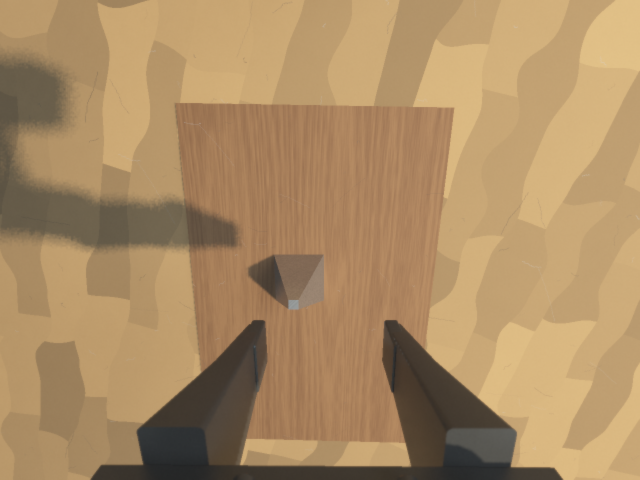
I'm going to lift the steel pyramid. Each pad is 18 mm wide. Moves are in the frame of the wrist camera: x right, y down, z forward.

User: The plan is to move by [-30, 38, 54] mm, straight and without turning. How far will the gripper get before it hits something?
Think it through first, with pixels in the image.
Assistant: Path of the gripper's tip: [324, 341] to [275, 372]
Height above the table: 129 mm to 86 mm
Nothing is in the way.
Answer: All the way
